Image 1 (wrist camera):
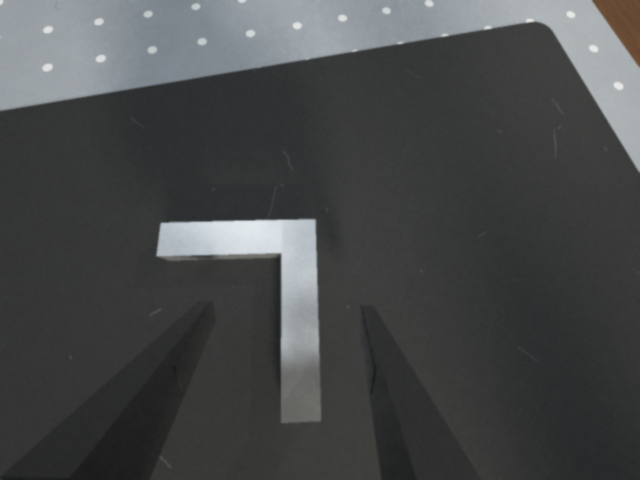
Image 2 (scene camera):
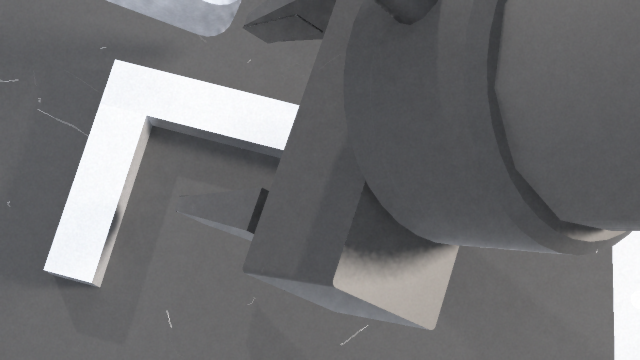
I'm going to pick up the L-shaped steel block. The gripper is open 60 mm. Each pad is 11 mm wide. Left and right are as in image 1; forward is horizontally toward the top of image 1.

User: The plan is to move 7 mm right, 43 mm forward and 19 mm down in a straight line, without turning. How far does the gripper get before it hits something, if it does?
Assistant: About 28 mm
